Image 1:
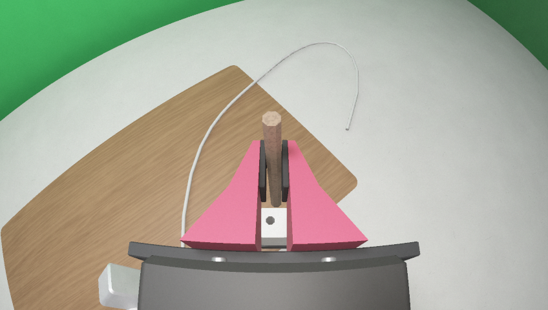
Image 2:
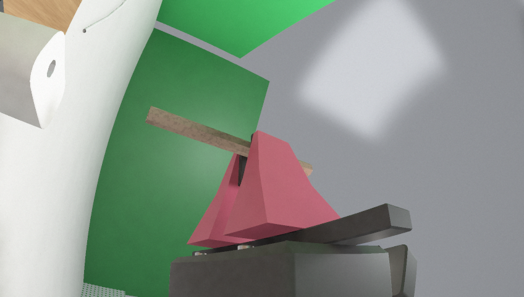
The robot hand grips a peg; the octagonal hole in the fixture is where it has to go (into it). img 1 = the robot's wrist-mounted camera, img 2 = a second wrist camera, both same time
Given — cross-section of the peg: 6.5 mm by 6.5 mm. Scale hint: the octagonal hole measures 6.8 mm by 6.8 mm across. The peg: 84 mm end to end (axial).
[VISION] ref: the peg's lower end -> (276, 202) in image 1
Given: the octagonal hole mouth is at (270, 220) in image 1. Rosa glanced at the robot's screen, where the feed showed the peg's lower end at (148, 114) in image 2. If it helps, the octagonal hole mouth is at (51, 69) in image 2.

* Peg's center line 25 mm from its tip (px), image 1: (275, 186)
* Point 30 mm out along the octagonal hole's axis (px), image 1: (268, 208)
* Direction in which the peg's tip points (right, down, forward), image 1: [0.03, 0.51, 0.86]
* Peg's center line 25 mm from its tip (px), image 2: (205, 134)
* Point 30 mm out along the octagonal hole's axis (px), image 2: (120, 93)
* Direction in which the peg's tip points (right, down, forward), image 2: [-0.82, -0.30, -0.49]
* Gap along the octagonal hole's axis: 42.9 mm
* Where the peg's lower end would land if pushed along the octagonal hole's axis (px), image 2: (52, 79)
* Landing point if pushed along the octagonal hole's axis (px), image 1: (277, 221)
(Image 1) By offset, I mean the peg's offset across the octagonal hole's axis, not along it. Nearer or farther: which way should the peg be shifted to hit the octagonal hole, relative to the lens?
Farther
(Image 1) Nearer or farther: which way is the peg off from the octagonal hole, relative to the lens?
Nearer
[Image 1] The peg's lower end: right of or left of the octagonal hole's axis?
Right
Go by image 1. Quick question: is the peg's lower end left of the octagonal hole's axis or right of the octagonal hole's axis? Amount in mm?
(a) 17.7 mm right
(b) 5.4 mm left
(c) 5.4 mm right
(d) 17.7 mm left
c
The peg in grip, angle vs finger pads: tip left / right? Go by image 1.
Right
